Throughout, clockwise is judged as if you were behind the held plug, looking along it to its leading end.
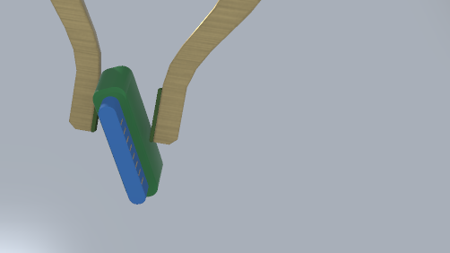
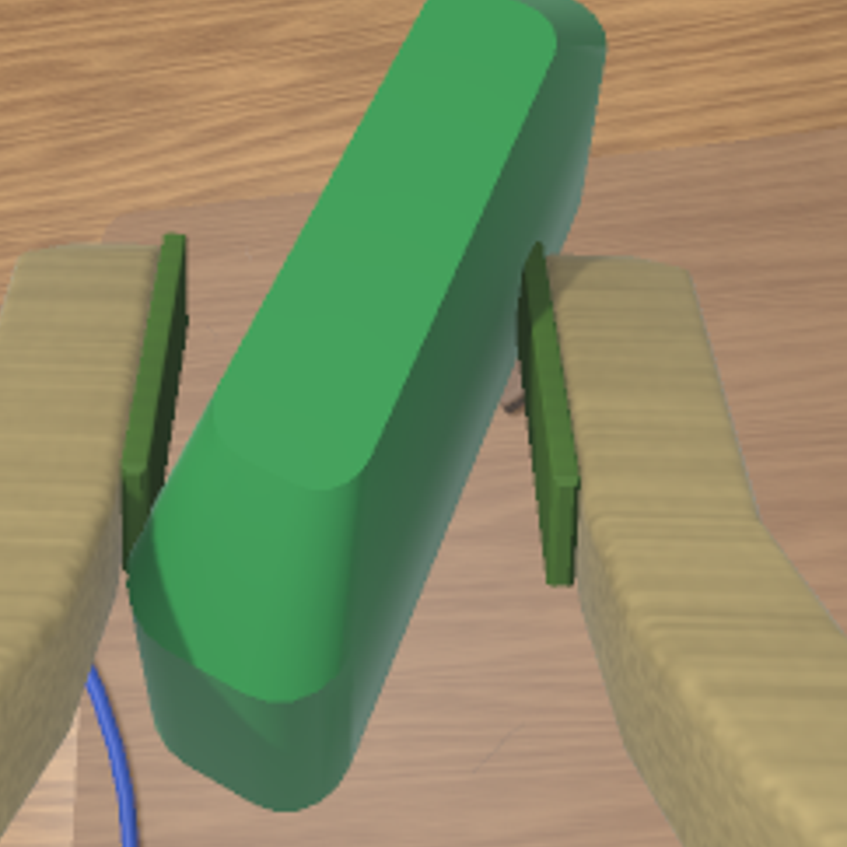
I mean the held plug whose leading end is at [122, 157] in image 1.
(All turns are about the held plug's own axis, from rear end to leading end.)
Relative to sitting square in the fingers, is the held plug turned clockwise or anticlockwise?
clockwise
